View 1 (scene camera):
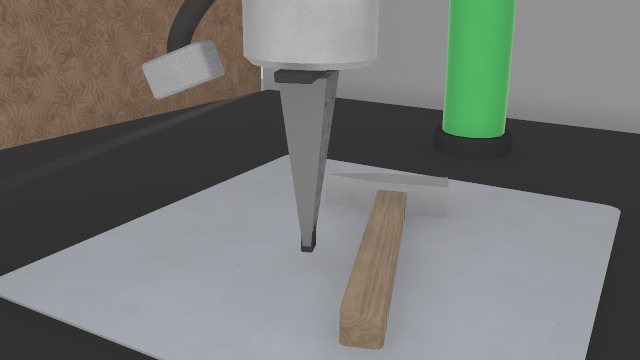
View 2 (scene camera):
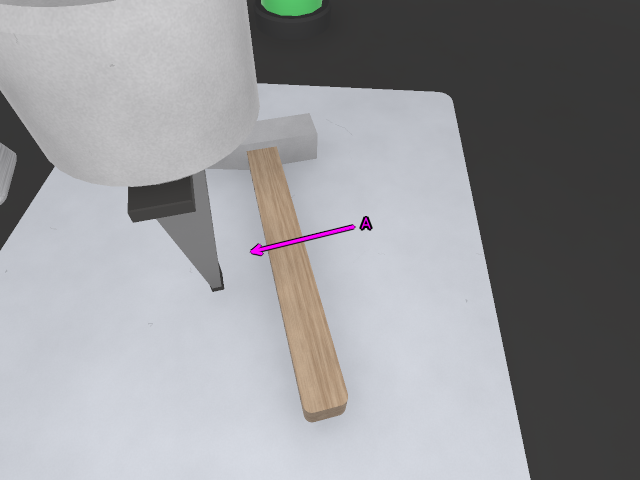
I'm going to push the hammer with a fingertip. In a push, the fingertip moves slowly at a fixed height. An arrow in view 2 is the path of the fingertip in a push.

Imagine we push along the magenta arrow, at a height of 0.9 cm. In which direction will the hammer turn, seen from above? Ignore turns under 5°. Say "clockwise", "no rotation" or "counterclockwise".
clockwise
